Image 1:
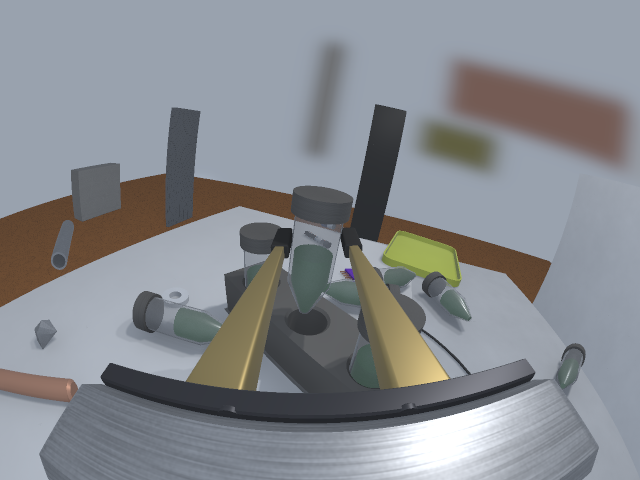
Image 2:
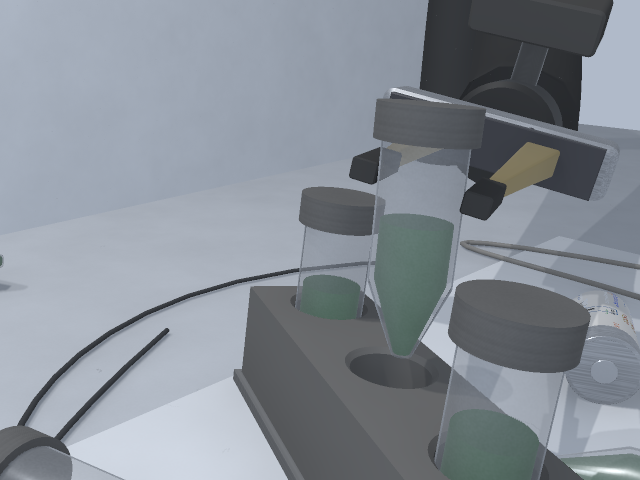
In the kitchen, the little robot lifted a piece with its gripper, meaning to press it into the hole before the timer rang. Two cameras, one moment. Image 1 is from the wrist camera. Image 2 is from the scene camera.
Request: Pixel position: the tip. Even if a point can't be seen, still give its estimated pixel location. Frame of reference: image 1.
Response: (304, 310)

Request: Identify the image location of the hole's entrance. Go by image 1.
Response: (307, 319)

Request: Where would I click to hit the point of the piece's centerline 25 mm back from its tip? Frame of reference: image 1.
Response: (308, 282)

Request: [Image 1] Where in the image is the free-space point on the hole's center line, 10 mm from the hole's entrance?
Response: (308, 308)

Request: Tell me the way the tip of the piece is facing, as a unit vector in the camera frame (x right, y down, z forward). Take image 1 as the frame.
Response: [-0.15, 0.90, 0.41]

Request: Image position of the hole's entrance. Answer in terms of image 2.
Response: (391, 366)

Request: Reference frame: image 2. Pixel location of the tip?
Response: (401, 354)

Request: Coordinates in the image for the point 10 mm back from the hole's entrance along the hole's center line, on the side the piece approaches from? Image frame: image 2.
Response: (396, 340)

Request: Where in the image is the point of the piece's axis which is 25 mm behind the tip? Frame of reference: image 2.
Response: (409, 285)

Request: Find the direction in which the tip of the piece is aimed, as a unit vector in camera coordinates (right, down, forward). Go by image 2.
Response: [-0.08, 0.96, 0.26]

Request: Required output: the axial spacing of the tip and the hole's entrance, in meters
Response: 0.0062

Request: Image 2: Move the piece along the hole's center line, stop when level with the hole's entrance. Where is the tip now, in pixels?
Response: (398, 370)

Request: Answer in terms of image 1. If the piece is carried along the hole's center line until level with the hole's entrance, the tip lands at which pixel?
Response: (303, 317)

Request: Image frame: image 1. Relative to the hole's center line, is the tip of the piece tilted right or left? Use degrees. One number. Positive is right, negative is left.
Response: -3

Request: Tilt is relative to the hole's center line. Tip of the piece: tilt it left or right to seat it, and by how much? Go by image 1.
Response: Right by 3°
